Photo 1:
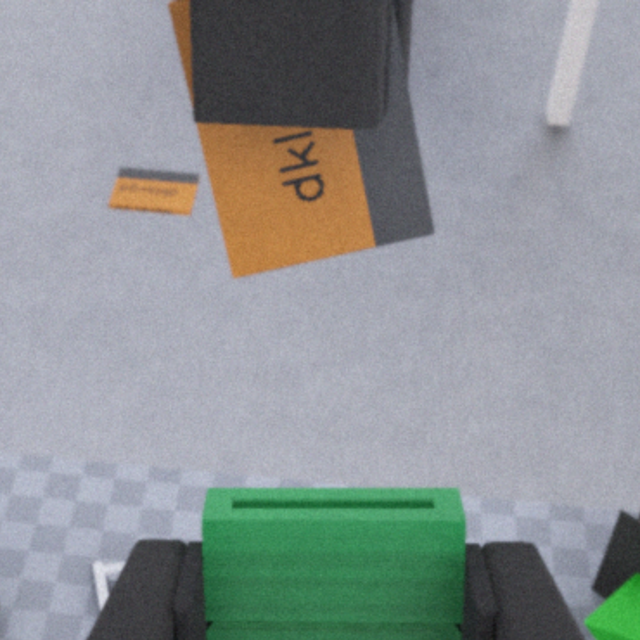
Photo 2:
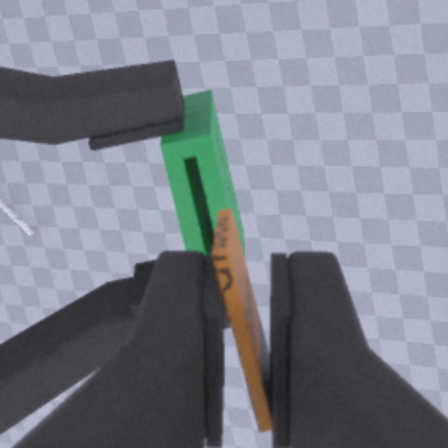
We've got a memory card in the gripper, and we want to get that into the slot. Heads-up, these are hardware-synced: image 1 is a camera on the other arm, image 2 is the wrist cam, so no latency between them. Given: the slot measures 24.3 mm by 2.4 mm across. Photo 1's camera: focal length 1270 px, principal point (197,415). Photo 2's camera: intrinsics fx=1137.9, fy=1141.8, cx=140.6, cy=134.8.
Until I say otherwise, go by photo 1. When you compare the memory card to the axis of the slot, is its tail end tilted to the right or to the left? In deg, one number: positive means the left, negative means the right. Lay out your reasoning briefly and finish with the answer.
Leading end at (332,255)
10 mm back along its center line: (315,172)
If it were straight, that would be at (332,170)
The difference has a component of 17.3 px to the left
At about 8.73 px/mm, that's 17.3 / 8.73 = 2.0 mm
Its tail end leans asin(2.0 / 10) = 12° that way, so its leading end points to the right
Final answer: 12
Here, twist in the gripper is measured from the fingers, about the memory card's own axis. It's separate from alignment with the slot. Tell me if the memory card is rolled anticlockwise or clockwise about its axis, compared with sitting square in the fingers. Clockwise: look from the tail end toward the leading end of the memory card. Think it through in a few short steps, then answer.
Across its leading end, its midline runs from (233,277) to (433,232)
Square in the fingers, that would run from (237,270) to (433,238)
So it's rolled about 14° anticlockwise
Final answer: anticlockwise
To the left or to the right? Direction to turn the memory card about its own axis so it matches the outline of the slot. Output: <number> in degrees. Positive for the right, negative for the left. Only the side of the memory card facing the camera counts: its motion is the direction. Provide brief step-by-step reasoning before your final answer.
Across its leading end, its midline runs from (233,277) to (433,232)
Matched to the slot, that would run from (233,276) to (434,233)
So it's rolled about 2° to the right
Final answer: -2
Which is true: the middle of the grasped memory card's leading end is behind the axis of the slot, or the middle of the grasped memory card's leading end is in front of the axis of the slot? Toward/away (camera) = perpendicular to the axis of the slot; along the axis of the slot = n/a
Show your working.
Photo 1: leading end at (332,255), slot at (332,503)
Photo 2: leading end at (244,283), slot at (204,220)
Let g be the gap along the axis, d the offset away from photo 1's camera, and s the offset to the right in photo 1
s ≈ 0.1 mm
In photo 1 it looks 29.2 mm out along the axis: 0.9 g + 0.43 d = 29.2
In photo 2 it looks 6.4 mm across the axis (right is positive): 0.97 d + 0.23 s = 6.4
Solving: g = 29.3 mm, d = 6.6 mm
Final answer: behind
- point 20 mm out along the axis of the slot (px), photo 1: (331,346)
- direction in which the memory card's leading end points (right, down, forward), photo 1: [0.24, 0.92, 0.32]
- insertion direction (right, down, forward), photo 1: [0.04, 0.93, 0.36]
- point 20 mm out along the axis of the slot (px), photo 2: (203,266)
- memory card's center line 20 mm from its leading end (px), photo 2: (244,317)
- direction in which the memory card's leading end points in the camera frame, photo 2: [0.09, -0.11, 0.99]
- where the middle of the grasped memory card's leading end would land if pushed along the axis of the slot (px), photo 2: (240,214)
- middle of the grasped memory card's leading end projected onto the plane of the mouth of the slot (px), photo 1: (333,480)
